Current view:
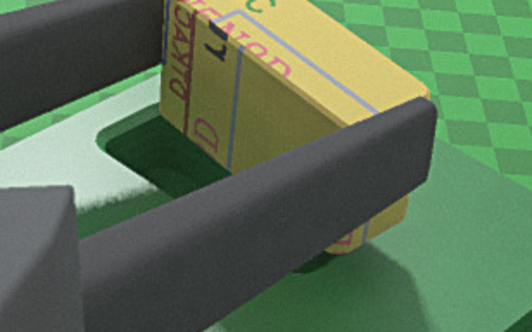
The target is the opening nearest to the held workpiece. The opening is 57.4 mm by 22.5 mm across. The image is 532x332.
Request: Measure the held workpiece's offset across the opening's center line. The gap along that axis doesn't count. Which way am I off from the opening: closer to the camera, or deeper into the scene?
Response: Closer to the camera.
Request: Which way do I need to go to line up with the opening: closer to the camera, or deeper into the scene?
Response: Deeper into the scene.
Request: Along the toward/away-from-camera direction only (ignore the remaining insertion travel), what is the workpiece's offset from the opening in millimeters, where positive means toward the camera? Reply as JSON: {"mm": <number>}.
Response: {"mm": 1.9}
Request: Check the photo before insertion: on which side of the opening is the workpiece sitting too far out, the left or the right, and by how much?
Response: The right, 9.1 mm
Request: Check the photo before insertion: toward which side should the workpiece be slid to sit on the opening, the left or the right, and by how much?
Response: The left, 9.1 mm
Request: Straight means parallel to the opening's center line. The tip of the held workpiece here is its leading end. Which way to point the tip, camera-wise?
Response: Toward the camera.
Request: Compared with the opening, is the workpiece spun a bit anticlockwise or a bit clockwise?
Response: clockwise
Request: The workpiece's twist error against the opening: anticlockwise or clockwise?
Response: The twist error is clockwise.
